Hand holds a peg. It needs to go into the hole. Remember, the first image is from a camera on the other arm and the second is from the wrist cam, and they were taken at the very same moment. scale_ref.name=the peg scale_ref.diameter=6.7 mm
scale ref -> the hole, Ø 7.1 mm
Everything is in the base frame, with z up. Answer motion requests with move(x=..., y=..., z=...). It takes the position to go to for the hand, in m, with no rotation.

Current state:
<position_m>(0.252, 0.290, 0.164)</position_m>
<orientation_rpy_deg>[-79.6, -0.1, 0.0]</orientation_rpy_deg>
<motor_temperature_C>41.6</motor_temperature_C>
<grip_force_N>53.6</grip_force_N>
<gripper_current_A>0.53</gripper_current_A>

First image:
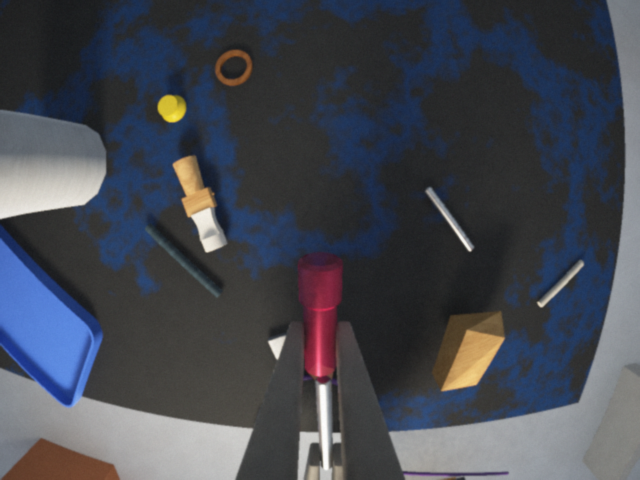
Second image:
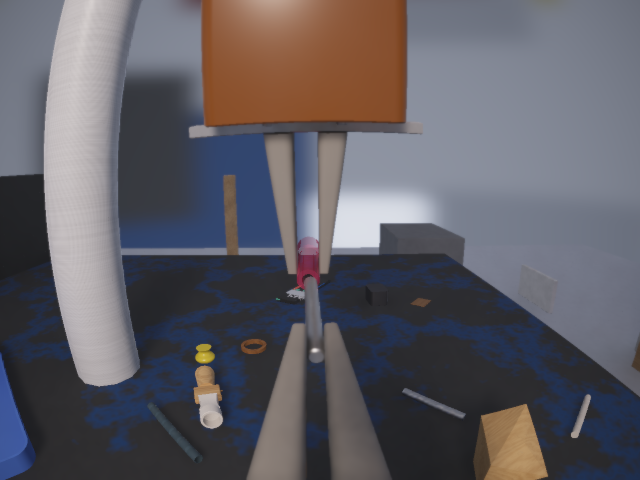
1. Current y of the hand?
0.290

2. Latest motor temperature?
41.6 C
